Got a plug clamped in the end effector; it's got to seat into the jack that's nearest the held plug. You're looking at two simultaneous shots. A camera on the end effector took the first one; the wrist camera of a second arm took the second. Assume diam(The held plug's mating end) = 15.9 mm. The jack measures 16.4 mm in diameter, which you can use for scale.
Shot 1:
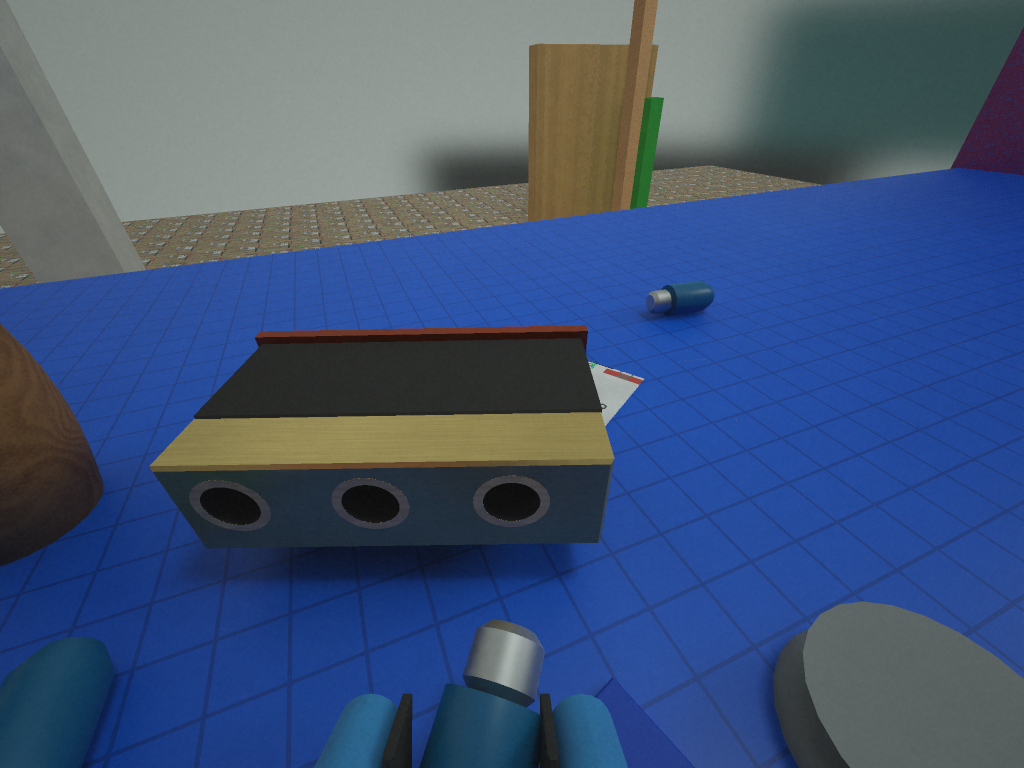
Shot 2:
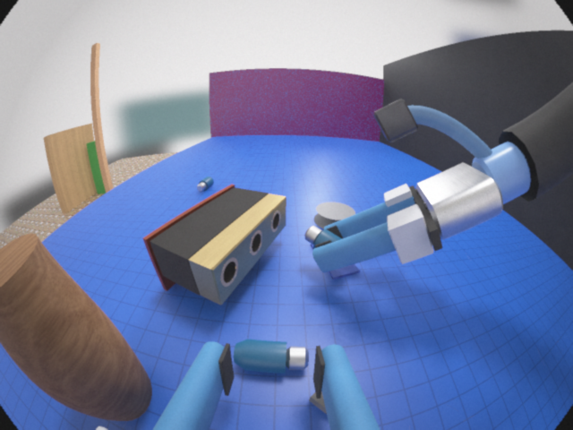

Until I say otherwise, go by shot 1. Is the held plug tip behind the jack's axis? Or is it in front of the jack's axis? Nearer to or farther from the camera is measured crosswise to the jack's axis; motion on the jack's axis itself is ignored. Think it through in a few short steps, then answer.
Shot 1: tip at [512, 629], jack at [511, 502]
Shot 2: tip at [308, 231], jack at [276, 221]
Let g be the gap along the axis, d the offset away from shot 1's camera, and s the offset to the right in shot 1
s ≈ -0.1 mm
In shot 1 it looks 27.9 mm out along the axis: 0.76 g + 0.64 d = 27.9
In shot 2 it looks 3.2 mm across the axis (down is positive): 0.85 d - 0.52 s = 3.2
Solving: g = 33.6 mm, d = 3.7 mm
=> Behind

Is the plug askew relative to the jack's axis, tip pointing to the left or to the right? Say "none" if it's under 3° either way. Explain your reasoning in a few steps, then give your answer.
Tip at [512, 629]
20 mm back along its center line: [486, 738]
If it were straight, that would be at [513, 738]
The difference has a component of 28.2 px to the left
At about 5.17 px/mm, that's 28.2 / 5.17 = 5.5 mm
Its back end leans asin(5.5 / 20) = 16° that way, so its tip points to the right
=> Right

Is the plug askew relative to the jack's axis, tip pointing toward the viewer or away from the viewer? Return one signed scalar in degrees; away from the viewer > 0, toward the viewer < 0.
-13
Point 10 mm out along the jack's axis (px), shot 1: [511, 532]
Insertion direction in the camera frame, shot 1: [0.00, -0.58, 0.82]
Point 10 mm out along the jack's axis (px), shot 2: [285, 223]
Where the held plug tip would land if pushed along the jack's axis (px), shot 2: [276, 224]
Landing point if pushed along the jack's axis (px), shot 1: [511, 511]
